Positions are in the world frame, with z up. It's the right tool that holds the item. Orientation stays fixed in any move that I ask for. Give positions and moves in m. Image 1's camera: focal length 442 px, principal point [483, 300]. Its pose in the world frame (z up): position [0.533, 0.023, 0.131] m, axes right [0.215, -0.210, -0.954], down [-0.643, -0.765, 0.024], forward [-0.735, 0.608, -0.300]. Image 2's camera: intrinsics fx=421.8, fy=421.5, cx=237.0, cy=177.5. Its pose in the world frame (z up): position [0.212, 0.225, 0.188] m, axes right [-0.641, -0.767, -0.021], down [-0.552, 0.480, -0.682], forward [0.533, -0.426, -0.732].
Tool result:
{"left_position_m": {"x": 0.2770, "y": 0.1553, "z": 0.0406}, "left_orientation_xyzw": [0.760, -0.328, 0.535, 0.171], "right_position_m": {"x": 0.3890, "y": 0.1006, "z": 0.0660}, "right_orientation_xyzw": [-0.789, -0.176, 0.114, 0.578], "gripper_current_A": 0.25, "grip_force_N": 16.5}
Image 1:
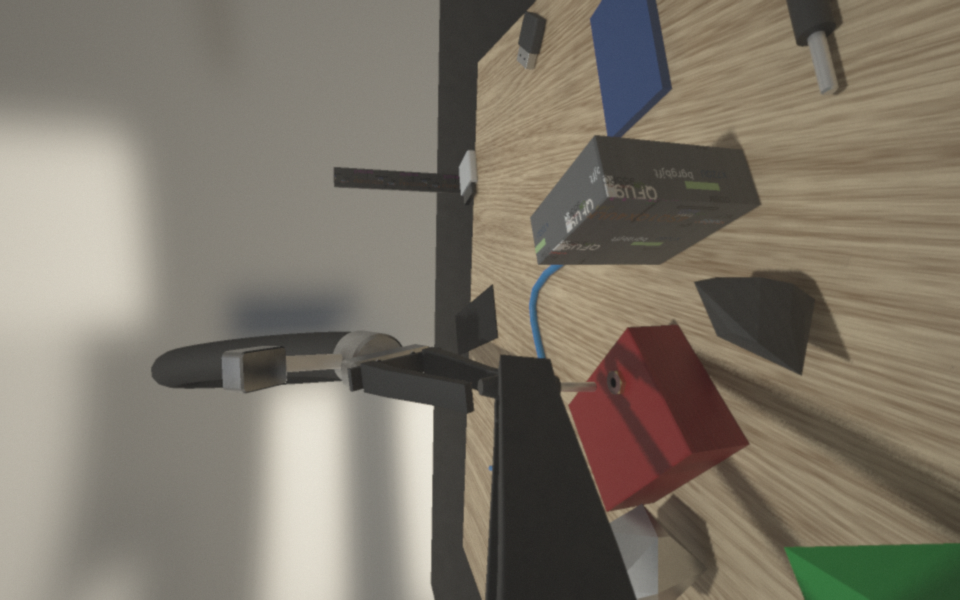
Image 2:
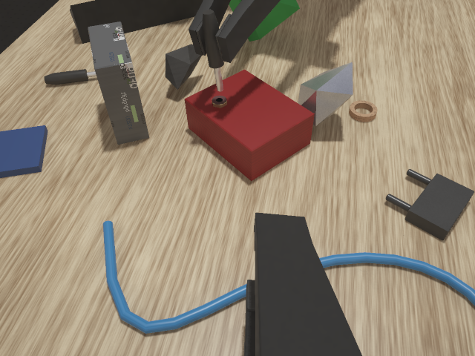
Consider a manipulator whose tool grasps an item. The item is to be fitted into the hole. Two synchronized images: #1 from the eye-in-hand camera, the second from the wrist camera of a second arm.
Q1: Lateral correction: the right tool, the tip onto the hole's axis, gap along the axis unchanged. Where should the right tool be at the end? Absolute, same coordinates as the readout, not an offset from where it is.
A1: {"x": 0.3906, "y": 0.1008, "z": 0.0660}
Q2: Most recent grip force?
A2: 16.5 N
